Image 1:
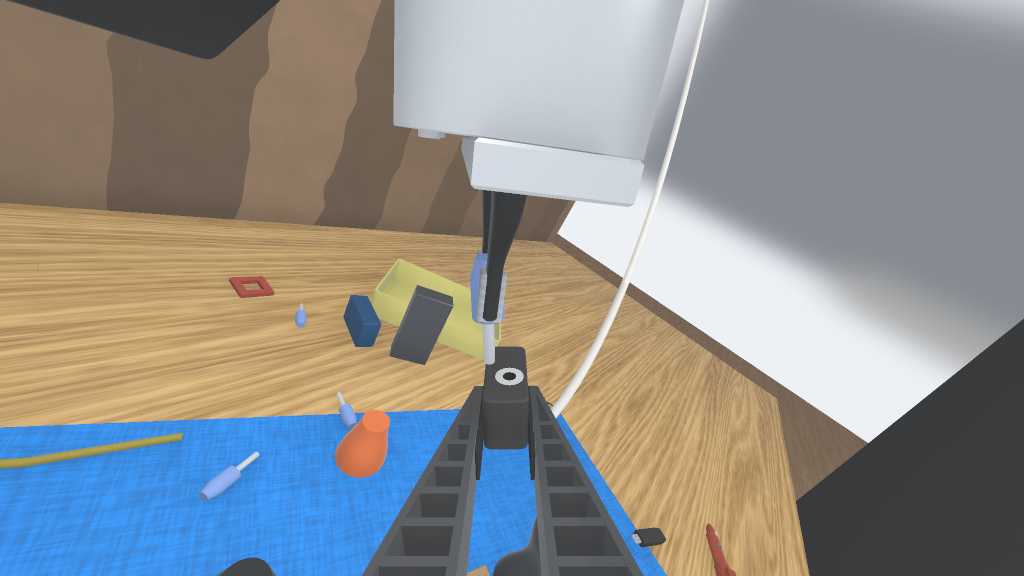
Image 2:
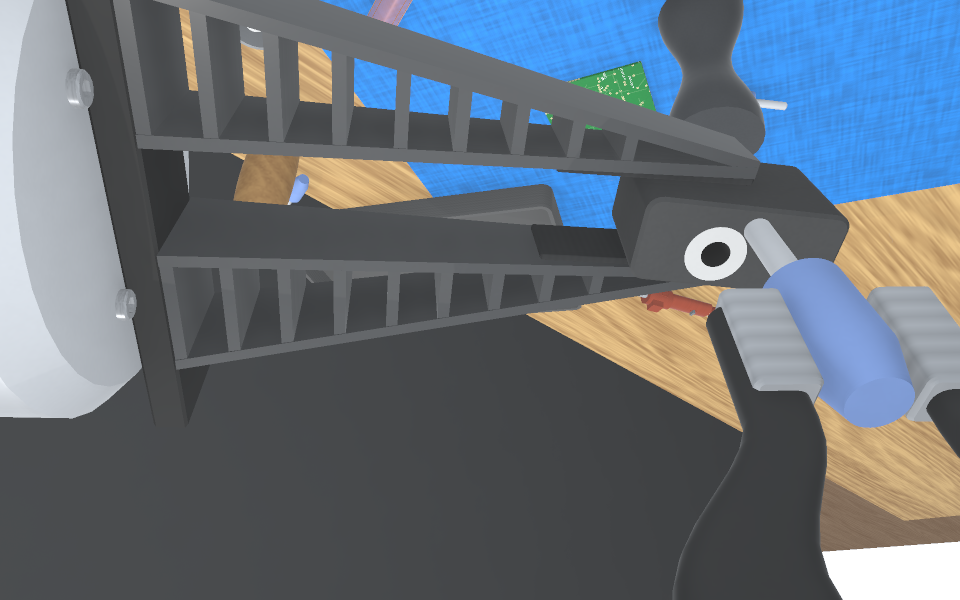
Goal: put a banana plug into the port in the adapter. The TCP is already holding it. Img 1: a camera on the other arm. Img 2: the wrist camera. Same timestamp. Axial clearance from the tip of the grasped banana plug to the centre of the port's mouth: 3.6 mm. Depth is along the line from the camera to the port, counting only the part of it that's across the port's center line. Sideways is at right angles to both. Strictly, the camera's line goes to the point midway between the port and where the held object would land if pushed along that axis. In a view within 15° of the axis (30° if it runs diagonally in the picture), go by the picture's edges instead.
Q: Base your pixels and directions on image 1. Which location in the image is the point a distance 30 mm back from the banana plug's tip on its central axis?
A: [487, 283]
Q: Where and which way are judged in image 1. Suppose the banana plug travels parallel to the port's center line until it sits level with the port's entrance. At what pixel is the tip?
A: [489, 370]
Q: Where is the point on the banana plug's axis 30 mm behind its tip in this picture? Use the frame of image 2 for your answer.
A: [842, 351]
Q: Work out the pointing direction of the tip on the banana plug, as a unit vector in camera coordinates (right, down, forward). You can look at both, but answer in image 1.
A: [0.00, 0.92, 0.40]
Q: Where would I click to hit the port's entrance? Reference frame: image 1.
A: [509, 376]
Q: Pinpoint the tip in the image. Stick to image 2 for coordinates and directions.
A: [756, 228]
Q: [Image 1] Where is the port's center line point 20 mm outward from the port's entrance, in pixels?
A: [509, 325]
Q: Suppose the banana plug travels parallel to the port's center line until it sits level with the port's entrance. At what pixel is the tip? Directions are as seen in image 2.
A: [748, 217]
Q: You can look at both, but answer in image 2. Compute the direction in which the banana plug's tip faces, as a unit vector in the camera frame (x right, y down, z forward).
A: [0.01, -0.56, 0.83]
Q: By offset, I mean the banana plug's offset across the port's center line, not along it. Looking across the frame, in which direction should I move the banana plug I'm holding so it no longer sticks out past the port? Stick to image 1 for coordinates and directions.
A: To the right.
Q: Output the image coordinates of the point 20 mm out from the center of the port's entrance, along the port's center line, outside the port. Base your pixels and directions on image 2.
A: [756, 327]
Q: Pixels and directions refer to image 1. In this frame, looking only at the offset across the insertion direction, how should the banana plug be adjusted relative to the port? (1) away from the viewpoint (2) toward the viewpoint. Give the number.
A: 2
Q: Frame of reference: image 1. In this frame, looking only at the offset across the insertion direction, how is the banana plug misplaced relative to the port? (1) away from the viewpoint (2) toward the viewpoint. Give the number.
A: 1
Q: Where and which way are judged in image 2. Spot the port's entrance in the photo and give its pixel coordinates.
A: [715, 254]
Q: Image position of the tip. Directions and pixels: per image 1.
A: [489, 362]
